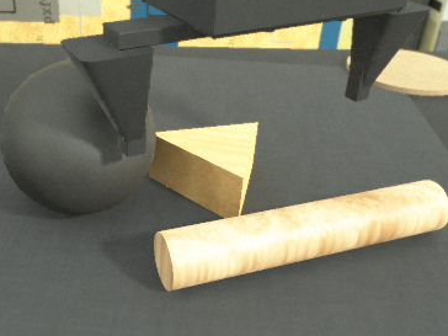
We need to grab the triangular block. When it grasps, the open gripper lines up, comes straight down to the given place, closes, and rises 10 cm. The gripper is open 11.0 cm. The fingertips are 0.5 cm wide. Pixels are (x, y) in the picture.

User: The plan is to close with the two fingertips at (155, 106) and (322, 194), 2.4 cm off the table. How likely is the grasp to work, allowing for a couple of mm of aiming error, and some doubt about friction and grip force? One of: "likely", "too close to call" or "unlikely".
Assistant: too close to call
